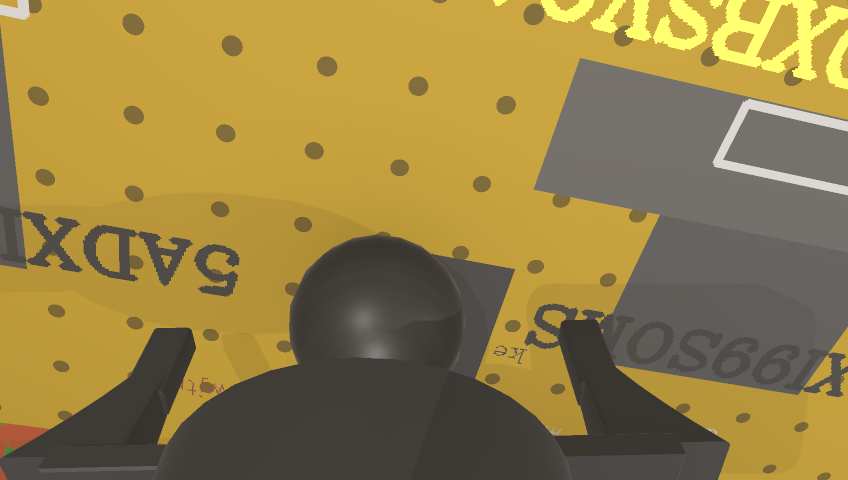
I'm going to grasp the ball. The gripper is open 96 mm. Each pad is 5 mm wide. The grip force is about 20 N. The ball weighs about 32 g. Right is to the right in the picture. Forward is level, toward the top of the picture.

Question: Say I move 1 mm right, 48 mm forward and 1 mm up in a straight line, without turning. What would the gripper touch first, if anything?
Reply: Nothing
